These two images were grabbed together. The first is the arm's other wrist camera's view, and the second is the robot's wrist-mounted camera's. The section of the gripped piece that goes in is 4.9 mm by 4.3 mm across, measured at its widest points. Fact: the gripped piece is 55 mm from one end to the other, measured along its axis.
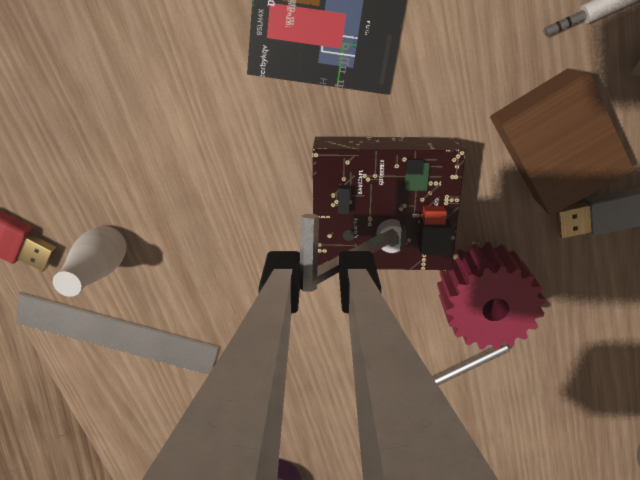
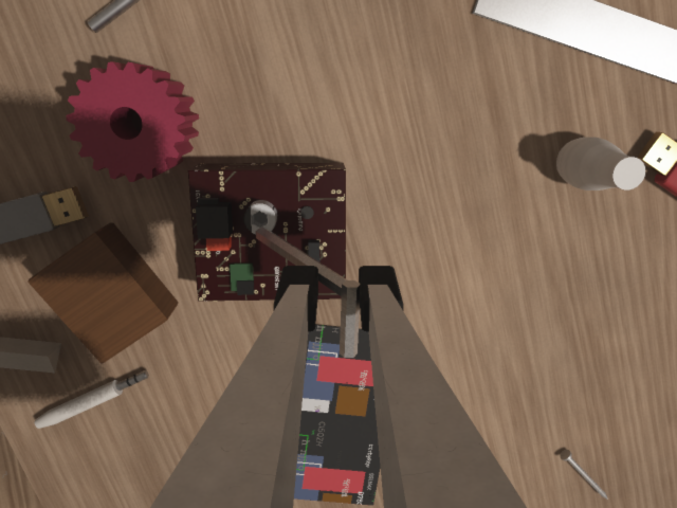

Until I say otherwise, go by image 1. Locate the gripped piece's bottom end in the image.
(392, 234)

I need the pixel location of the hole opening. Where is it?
(392, 239)

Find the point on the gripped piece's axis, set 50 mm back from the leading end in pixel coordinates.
(313, 277)

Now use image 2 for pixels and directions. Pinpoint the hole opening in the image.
(259, 219)

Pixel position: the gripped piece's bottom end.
(261, 233)

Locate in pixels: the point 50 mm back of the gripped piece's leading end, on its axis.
(345, 288)

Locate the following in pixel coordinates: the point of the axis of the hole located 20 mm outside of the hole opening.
(253, 233)

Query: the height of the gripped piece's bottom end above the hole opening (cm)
0.40 cm

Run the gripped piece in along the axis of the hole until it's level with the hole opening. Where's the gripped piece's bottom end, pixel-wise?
(262, 230)

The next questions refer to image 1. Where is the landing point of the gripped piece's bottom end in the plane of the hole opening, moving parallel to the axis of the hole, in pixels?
(391, 230)

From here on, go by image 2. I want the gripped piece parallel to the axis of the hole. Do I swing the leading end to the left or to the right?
right

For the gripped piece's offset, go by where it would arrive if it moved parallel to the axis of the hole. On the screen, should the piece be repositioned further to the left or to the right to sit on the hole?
It should be repositioned further to the left.

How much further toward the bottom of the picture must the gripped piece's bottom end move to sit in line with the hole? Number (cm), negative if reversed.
-0.38

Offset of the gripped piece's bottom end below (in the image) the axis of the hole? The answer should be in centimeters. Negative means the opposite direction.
0.38

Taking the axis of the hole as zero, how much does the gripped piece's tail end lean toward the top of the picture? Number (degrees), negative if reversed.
-6

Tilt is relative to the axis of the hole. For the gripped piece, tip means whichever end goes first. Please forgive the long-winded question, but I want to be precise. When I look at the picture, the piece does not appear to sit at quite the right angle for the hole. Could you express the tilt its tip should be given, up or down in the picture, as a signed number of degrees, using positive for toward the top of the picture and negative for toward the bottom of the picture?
-6°
